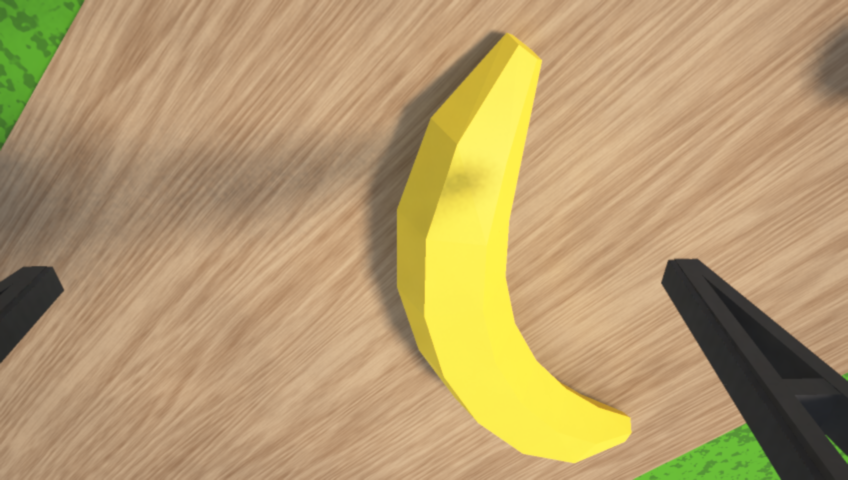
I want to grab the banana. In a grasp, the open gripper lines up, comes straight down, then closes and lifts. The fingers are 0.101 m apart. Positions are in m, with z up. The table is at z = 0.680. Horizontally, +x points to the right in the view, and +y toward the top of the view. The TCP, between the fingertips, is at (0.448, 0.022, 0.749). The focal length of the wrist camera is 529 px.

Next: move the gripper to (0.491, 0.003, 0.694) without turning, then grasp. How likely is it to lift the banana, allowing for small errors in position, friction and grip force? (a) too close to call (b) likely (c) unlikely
a

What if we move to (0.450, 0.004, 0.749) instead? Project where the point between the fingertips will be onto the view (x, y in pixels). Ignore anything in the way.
(377, 354)

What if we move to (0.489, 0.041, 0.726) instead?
(589, 119)
